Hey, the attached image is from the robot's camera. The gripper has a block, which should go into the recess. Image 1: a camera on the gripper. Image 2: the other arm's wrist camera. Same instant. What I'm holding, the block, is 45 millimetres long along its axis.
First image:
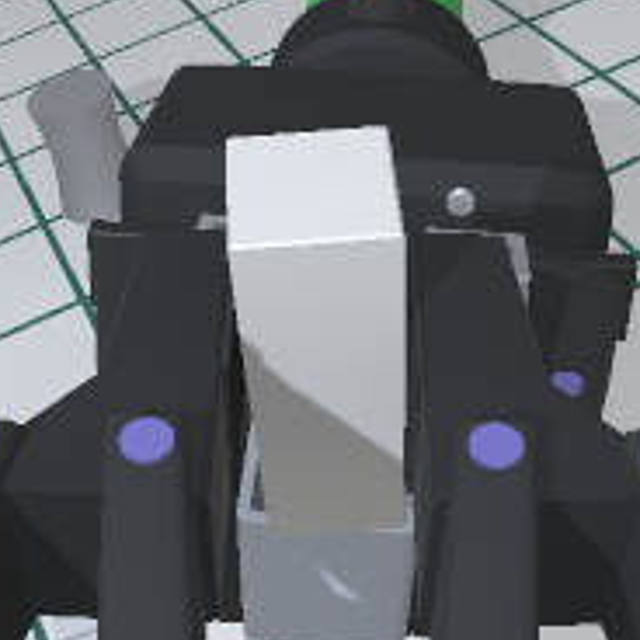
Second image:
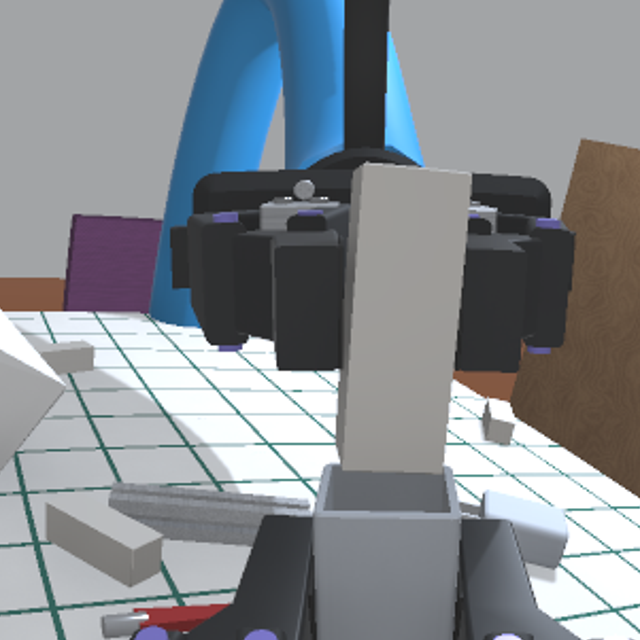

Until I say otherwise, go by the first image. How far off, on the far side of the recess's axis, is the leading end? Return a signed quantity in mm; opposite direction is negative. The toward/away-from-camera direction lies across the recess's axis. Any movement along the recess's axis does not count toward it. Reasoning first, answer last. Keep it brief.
The first image: leading end at [333, 479], recess at [334, 455]
The second image: leading end at [386, 458], recess at [387, 487]
Let g be the gap along the axis, d the offset away from the first image's camera, and s the offset to the right in the first image
s ≈ 0.0 mm
In the first image it looks -2.8 mm out along the axis: 0.64 g + 0.77 d = -2.8
In the second image it looks 4.5 mm out along the axis: 0.93 g - 0.38 d - 0.02 s = 4.5
Solving: g = 2.5 mm, d = -5.7 mm
So: -5.7

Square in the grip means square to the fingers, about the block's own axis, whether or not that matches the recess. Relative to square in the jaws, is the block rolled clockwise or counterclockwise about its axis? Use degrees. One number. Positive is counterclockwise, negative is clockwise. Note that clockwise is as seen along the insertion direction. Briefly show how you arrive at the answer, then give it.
Across its leading end, its midline runs from [268, 484] to [399, 474]
Square in the fingers, that would run from [268, 480] to [399, 478]
So it's rolled about 4° counterclockwise
So: 4

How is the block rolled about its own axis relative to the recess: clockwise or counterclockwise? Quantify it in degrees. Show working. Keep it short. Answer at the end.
Across its leading end, its midline runs from [268, 484] to [399, 474]
Matched to the recess, that would run from [268, 477] to [399, 481]
So it's rolled about 8° counterclockwise
So: Counterclockwise, 8°

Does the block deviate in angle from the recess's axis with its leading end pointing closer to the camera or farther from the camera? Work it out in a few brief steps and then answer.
Leading end at [333, 479]
30 mm back along its center line: [320, 299]
If it were straight, that would be at [340, 287]
The difference has a component of 12.0 px closer to the camera
At about 6.93 px/mm, that's 12.0 / 6.93 = 1.7 mm
Its back end leans asin(1.7 / 30) = 3° that way, so its leading end points farther from the camera
So: Farther

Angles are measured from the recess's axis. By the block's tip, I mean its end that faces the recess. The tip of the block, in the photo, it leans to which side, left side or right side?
right
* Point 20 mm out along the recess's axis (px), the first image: [338, 337]
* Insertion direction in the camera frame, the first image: [0.00, 0.73, 0.68]
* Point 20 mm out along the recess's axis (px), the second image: [389, 359]
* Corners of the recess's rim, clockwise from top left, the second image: [332, 465], [443, 467], [451, 512], [323, 510]
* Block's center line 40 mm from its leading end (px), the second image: [406, 203]
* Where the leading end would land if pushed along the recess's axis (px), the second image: [385, 473]
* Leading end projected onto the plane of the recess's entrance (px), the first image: [333, 493]

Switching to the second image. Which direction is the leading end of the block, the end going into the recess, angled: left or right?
left

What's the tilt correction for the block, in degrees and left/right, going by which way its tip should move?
3° right
